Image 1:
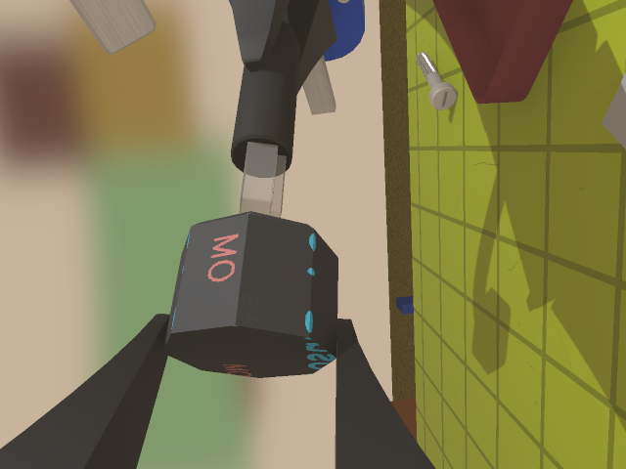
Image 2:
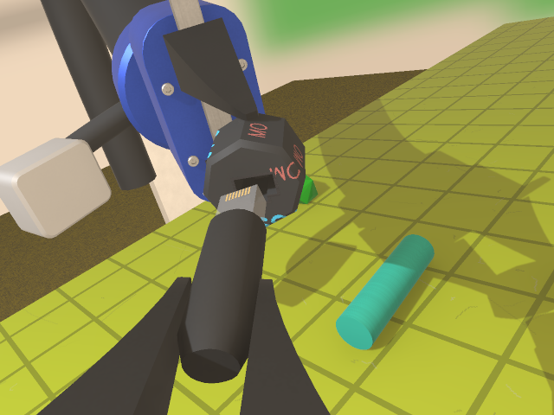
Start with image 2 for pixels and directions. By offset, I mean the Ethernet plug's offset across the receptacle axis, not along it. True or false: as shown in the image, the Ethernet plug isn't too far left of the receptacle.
False

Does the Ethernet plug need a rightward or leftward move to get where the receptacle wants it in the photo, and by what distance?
Rightward, 2.8 mm

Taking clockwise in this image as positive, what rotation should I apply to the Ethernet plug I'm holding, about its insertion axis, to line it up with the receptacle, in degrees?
+11°
